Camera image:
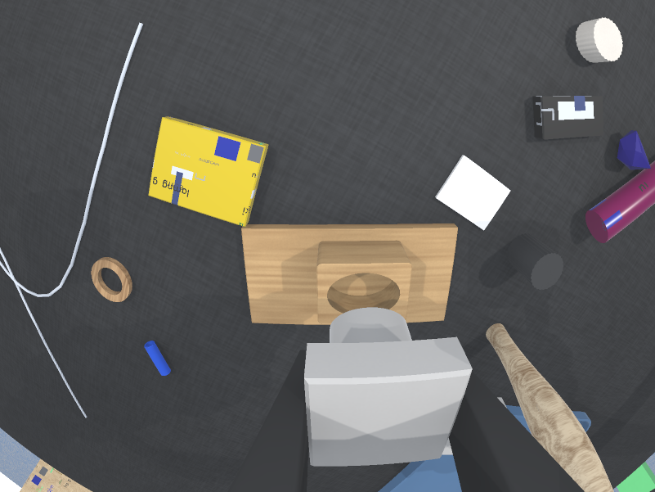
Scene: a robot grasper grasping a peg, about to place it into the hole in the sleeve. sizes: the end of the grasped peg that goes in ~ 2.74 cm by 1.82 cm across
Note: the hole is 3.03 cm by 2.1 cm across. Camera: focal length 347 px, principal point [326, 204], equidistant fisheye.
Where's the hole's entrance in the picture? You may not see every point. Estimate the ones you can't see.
[363, 295]

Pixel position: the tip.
[368, 326]

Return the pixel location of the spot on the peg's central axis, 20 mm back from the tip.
[374, 364]

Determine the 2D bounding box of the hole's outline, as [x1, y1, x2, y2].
[327, 273, 399, 316]

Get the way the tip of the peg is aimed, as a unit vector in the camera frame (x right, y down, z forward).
[0.01, -0.29, 0.96]

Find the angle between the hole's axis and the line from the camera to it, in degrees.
31.7

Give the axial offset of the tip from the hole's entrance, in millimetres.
21.9

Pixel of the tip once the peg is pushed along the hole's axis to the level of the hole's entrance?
[363, 295]

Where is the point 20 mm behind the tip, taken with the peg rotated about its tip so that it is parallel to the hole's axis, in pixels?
[374, 363]

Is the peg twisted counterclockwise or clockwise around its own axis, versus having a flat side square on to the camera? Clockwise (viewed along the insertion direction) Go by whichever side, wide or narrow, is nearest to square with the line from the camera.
clockwise

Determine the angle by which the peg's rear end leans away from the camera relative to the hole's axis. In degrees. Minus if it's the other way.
0.4

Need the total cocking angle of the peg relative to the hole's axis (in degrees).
0.4
